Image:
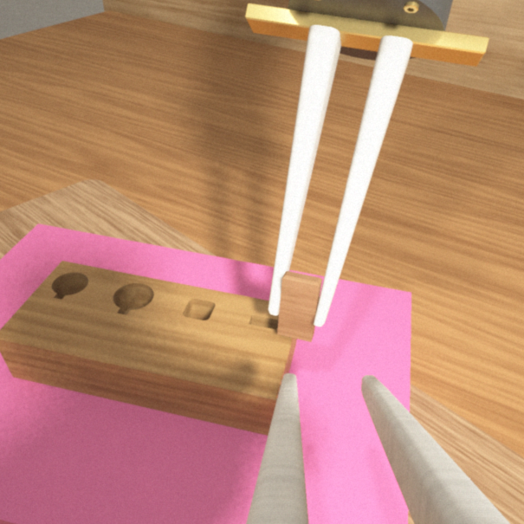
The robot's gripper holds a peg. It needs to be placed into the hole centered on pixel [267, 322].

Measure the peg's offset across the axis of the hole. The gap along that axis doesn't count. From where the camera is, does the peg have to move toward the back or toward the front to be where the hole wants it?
back

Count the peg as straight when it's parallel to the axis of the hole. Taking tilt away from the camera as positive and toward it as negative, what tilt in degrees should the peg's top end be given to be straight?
-6°

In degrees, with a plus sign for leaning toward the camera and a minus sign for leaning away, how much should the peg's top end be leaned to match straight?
+6°

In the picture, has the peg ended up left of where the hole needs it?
No

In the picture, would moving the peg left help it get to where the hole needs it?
Yes

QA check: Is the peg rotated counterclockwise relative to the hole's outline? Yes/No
No
